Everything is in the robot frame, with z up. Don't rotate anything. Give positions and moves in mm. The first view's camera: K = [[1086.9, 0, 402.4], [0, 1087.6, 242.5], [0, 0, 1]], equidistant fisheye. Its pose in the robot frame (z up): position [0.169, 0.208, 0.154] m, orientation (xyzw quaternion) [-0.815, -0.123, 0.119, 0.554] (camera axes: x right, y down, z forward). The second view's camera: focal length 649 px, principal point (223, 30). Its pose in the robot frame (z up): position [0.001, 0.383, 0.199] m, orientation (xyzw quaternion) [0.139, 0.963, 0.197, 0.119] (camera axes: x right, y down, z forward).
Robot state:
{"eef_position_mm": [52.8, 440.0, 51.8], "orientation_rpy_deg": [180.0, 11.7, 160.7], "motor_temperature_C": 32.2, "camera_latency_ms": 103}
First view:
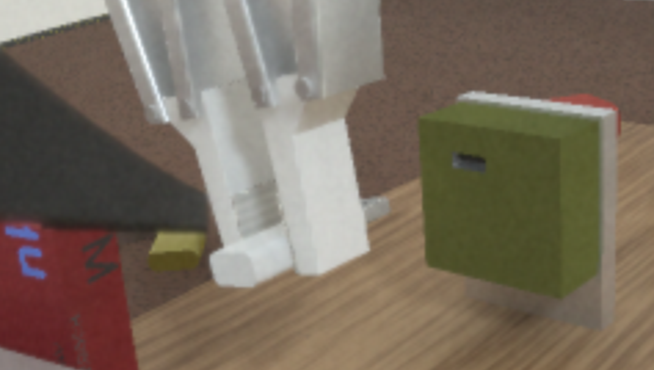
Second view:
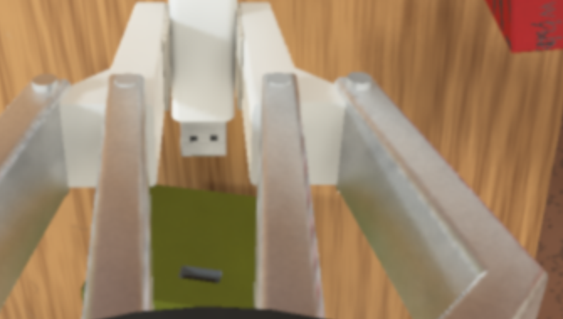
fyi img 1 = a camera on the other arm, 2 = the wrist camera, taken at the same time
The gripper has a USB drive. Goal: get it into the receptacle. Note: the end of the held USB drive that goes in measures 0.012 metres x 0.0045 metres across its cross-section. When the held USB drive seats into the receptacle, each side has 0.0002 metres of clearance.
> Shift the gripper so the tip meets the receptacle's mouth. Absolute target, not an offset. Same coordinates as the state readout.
[68.1, 480.9, 52.5]
